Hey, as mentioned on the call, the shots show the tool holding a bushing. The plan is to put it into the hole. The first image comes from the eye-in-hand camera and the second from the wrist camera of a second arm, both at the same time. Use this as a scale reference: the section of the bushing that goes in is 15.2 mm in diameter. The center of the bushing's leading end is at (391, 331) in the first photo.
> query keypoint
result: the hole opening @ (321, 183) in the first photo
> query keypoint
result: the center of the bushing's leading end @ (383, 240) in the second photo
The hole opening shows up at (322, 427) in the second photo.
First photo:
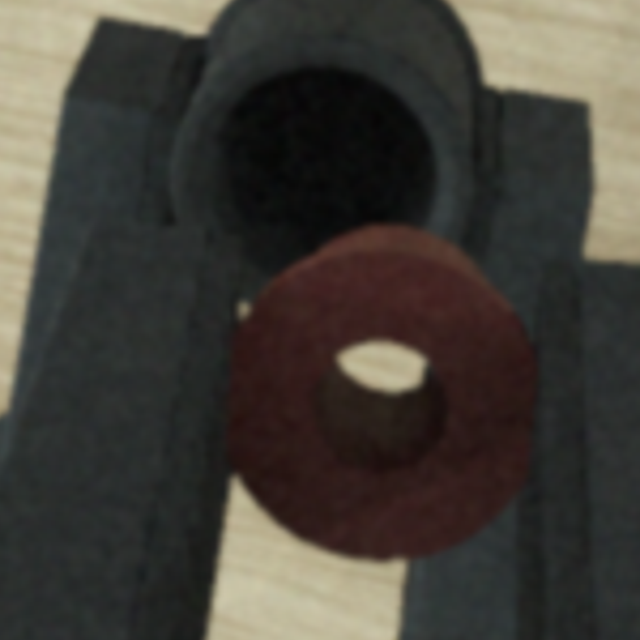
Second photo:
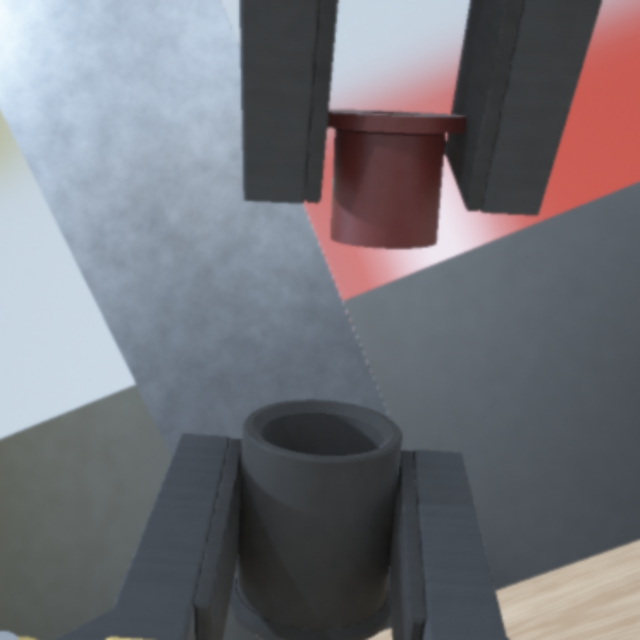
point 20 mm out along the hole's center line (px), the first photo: (307, 253)
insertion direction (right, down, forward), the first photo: [0.04, -0.25, 0.97]
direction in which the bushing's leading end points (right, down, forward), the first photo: [0.05, -0.21, 0.98]
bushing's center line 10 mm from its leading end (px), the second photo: (388, 167)
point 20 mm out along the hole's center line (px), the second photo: (331, 301)
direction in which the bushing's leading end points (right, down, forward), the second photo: [-0.04, 0.94, 0.34]
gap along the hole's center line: 30 mm
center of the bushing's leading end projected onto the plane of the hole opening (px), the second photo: (366, 433)
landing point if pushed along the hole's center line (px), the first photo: (399, 215)
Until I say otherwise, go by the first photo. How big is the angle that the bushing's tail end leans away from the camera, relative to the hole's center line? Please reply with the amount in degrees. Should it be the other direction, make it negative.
-2
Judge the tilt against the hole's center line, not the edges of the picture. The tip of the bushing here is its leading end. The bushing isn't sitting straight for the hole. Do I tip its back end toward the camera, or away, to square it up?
Away
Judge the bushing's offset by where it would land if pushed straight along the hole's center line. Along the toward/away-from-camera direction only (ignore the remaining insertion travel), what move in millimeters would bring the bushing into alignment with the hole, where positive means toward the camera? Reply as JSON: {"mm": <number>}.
{"mm": 2}
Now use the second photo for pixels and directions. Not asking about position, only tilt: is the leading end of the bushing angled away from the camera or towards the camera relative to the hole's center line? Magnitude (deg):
2° towards
